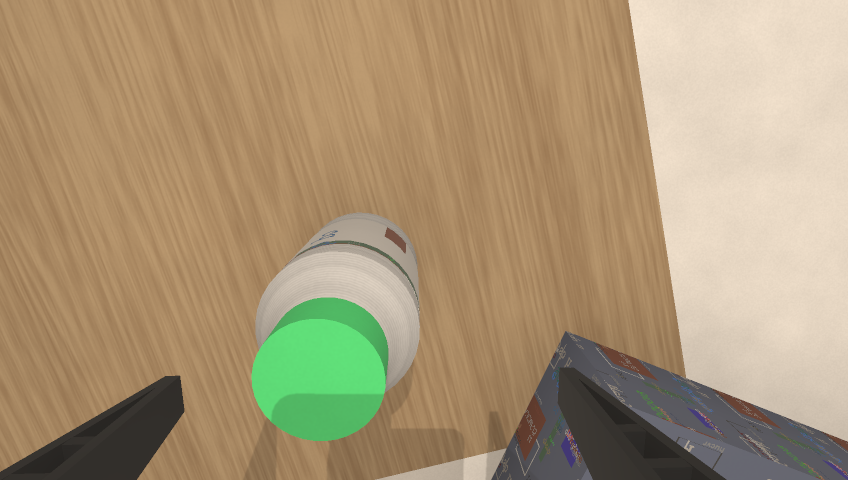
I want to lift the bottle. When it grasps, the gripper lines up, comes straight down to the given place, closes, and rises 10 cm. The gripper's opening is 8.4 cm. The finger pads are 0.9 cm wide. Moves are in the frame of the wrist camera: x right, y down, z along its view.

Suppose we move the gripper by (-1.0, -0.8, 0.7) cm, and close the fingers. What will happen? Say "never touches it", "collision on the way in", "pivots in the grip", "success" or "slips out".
success

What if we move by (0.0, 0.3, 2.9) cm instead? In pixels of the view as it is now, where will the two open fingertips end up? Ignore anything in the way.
(233, 373) and (530, 366)

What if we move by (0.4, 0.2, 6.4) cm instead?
(281, 343) and (519, 338)

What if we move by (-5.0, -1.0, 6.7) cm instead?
(134, 307) and (369, 303)
